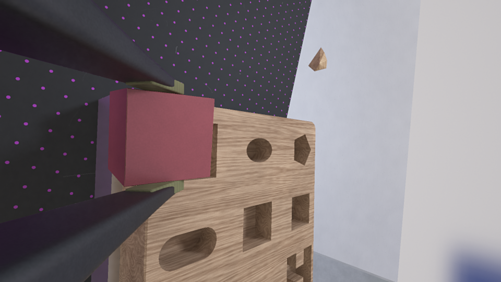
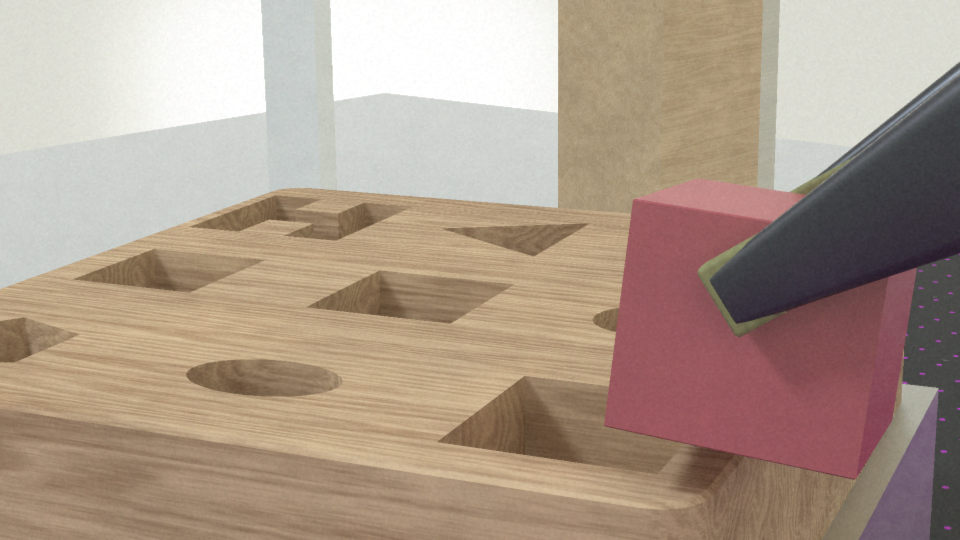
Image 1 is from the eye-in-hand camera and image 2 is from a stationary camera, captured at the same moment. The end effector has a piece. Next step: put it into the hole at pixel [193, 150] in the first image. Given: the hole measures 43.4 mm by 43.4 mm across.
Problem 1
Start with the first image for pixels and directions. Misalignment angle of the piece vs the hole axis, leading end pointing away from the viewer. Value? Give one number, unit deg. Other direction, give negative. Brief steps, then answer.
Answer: If it were straight, the piece would be seen about 22° from end-on
It's seen about 17° from end-on
Its back end leans 22 - 17 = 5° toward the viewer, so its leading end points away from the viewer
Answer: 5
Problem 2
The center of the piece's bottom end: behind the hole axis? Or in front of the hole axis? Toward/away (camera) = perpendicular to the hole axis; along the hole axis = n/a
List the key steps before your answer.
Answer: The first image: leading end at x=148, y=131, hole at x=193, y=150
The second image: leading end at x=753, y=424, hole at x=585, y=420
Let g be the gap along the axis, d the offset away from the first image's camera, and s the offset downward in the first image
s ≈ -12.0 mm
In the first image it looks -27.5 mm out along the axis: 0.52 g + 0.85 d + 0.05 s = -27.5
In the second image it looks -0.4 mm out along the axis: 0.94 g + 0.12 d + 0.31 s = -0.4
Solving: g = 8.2 mm, d = -36.7 mm
Answer: In front
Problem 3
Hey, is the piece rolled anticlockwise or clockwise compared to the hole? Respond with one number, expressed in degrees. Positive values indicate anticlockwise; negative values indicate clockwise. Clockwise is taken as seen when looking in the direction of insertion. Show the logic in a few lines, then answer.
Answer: Across its leading end, its midline runs from x=147, y=165 to x=150, y=96
Matched to the hole, that would run from x=146, y=165 to x=151, y=96
So it's rolled about 2° anticlockwise
Answer: 2
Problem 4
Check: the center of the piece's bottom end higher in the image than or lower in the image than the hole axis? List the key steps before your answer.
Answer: Leading end at x=148, y=131, hole at x=193, y=150
Gap along the axis ≈ 8.3 mm
Pushed straight in, it lands at x=143, y=131
Its miss has a component of 17.5 px toward the top of the picture
Scale that way ≈ 1.45 px/mm
Offset = 17.5 / 1.45 = 12.1 mm
Answer: Higher
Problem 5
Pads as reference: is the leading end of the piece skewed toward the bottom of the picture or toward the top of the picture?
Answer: Up
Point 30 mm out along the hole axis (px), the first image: x=218, y=152
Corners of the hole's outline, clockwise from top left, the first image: x=166, y=119, x=217, y=123, x=216, y=177, x=164, y=183
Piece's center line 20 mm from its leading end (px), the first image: x=160, y=134
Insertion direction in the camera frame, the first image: [-0.71, 0.00, 0.70]
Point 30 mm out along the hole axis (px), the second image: x=585, y=271
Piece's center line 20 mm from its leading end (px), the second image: x=769, y=315
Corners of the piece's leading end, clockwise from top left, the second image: x=603, y=426, x=669, y=377, x=891, y=422, x=855, y=480
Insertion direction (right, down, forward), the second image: [0.01, 0.97, 0.25]
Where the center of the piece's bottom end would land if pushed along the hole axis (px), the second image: x=752, y=468
